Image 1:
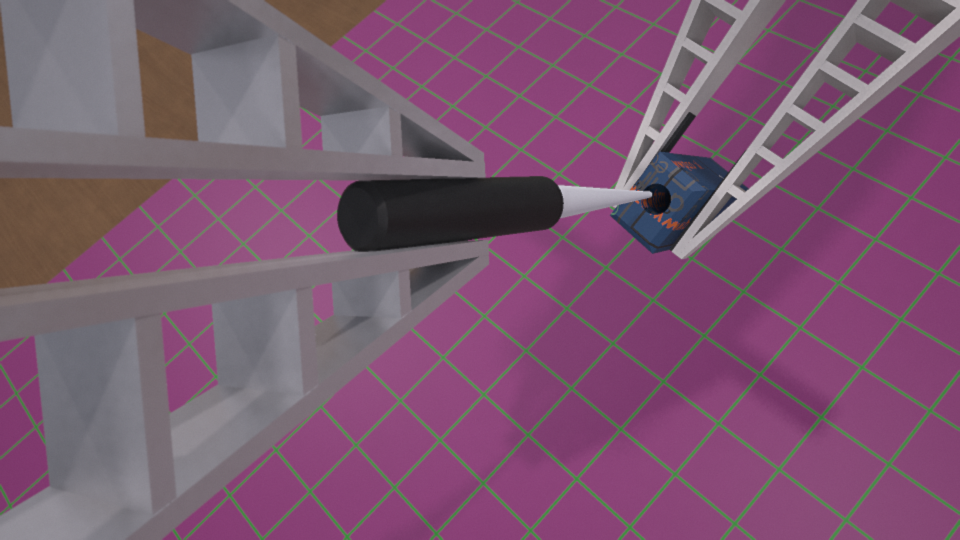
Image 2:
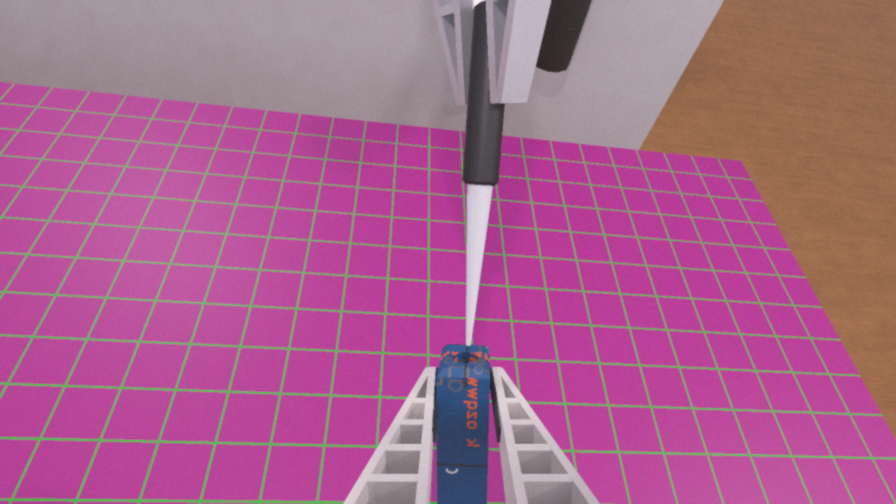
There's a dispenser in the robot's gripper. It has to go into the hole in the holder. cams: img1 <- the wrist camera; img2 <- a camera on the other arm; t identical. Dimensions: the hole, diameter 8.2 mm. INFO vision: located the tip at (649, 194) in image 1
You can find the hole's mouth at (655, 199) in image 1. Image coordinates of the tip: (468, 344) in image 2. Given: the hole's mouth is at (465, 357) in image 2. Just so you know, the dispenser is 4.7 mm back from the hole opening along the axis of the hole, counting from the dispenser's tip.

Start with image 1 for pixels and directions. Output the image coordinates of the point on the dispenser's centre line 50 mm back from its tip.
(542, 203)

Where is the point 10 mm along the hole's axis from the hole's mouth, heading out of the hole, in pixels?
(642, 199)

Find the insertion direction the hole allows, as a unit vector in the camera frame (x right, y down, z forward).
[0.54, -0.10, 0.83]

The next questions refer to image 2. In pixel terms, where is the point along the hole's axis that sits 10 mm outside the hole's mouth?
(465, 327)

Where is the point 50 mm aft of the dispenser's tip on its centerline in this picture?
(480, 183)

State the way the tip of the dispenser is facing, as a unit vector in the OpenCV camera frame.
[-0.07, 0.99, 0.16]

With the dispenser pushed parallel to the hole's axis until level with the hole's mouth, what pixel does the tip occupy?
(467, 358)

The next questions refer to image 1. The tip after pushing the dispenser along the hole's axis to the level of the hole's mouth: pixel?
(655, 194)

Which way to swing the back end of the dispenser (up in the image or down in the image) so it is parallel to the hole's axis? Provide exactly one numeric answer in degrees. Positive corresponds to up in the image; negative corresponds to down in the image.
1

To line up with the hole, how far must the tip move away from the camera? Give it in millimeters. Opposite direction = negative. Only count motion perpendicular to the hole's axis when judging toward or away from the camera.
0.0

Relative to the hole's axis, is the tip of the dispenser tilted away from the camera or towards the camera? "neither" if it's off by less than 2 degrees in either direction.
towards

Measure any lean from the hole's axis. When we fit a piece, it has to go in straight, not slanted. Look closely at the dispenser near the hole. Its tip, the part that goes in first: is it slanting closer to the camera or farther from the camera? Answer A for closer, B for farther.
A
